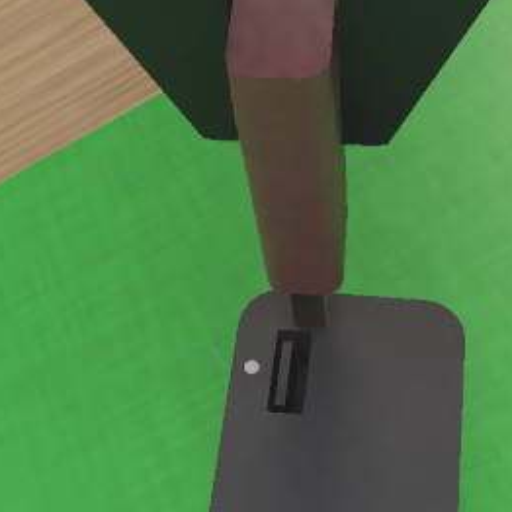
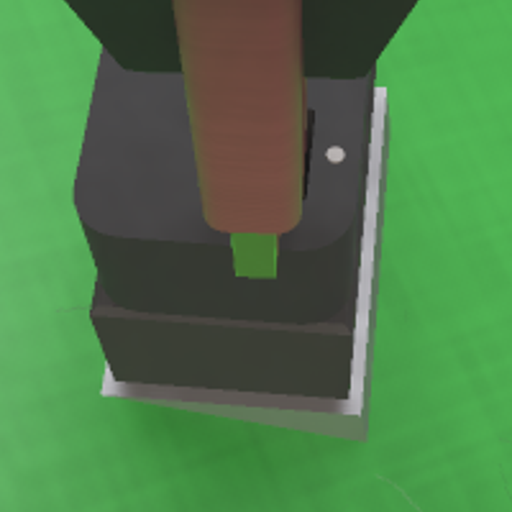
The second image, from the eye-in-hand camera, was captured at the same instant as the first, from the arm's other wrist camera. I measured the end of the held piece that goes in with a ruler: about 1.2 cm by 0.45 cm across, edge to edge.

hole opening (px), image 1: [289, 371]
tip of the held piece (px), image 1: [313, 289]
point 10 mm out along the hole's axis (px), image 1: [285, 340]
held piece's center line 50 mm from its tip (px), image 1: [284, 38]
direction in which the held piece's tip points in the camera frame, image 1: [0.01, 0.45, 0.90]
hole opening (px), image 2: [289, 152]
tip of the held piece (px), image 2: [259, 229]
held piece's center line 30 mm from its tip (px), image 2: [248, 61]
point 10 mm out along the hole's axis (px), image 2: [287, 101]
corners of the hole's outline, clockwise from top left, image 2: [274, 106], [315, 109], [306, 200], [262, 197]
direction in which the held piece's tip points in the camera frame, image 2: [-0.02, 0.43, 0.90]
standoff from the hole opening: 2.4 mm
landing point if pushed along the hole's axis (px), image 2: [260, 240]
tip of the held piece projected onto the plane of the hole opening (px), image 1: [314, 297]
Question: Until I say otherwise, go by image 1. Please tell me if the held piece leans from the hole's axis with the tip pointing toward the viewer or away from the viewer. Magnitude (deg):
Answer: toward, 1 deg
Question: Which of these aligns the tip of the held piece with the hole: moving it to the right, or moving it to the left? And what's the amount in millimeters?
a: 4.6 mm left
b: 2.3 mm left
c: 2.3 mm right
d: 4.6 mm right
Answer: a
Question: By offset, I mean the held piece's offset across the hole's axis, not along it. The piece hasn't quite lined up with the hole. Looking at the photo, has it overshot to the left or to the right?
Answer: It has overshot to the right.
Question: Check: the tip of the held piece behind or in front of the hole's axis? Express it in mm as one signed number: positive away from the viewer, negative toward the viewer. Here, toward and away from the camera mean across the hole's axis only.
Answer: 10.9
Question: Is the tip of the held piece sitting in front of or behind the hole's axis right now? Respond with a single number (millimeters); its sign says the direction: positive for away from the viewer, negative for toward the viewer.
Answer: 10.9
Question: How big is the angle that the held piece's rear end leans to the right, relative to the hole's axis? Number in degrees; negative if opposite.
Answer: -1
